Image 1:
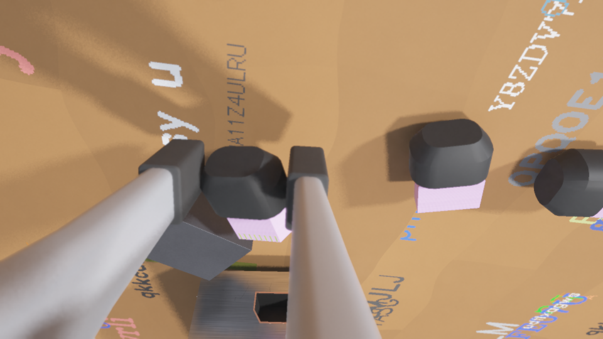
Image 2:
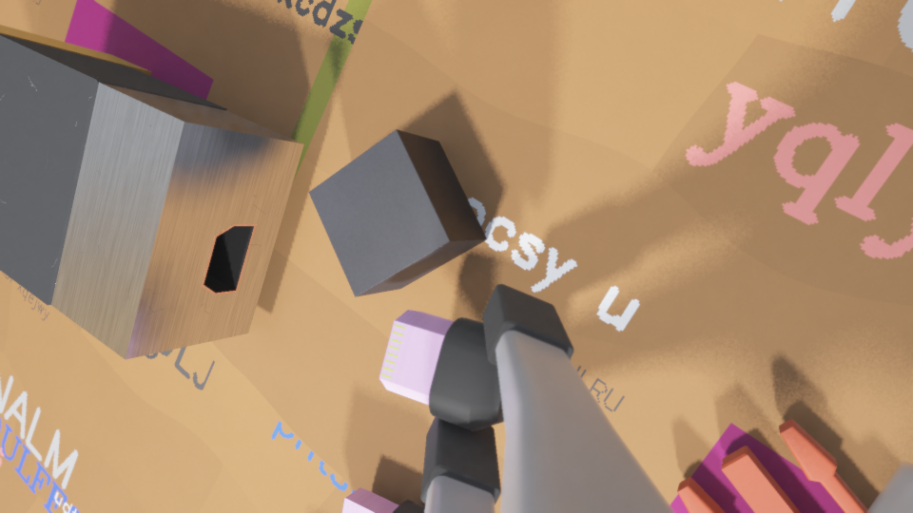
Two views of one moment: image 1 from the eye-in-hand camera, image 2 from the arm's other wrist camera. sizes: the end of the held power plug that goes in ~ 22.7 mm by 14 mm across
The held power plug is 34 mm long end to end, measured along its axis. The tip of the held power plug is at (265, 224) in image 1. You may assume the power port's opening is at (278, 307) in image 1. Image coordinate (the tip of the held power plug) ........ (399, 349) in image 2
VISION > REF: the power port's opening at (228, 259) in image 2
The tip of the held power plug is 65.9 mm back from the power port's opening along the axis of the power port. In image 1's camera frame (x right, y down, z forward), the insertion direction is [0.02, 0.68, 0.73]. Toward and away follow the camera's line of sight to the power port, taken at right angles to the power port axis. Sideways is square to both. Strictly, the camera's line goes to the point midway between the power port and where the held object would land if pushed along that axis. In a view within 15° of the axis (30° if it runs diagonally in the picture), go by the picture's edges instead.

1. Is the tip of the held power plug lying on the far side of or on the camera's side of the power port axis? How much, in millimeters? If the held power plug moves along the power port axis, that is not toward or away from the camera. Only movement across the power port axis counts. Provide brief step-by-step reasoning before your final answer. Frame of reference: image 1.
Image 1: tip at (265, 224), power port at (278, 307)
Image 2: tip at (399, 349), power port at (228, 259)
Let g be the gap along the axis, d the offset away from image 1's camera, and s the offset to the right in image 1
s ≈ -0.5 mm
In image 1 it looks 29.2 mm out along the axis: 0.4 g + 0.91 d = 29.2
In image 2 it looks 51.0 mm out along the axis: 0.75 g + 0.52 d + 0.4 s = 51.0
Solving: g = 66.2 mm, d = 3.0 mm
=> 3.0 mm to the far side
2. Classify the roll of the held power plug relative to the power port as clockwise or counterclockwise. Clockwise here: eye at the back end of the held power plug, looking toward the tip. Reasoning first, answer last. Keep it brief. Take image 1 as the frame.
Across its tip, its midline runs from (237, 222) to (294, 226)
Matched to the power port, that would run from (235, 227) to (295, 221)
So it's rolled about 11° clockwise
=> clockwise
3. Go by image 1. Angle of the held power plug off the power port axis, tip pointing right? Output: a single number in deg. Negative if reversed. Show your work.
Tip at (265, 224)
30 mm back along its center line: (238, 170)
If it were straight, that would be at (256, 168)
The difference has a component of 18.3 px left
At about 3.25 px/mm, that's 18.3 / 3.25 = 5.6 mm
Its back end leans asin(5.6 / 30) = 11° that way, so its tip points right
=> 11
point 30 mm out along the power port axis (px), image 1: (274, 277)
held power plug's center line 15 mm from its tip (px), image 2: (446, 364)
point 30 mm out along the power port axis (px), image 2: (297, 299)
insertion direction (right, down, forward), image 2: [-0.83, -0.39, 0.39]
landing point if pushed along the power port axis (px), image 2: (235, 256)
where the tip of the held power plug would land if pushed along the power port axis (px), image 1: (276, 302)
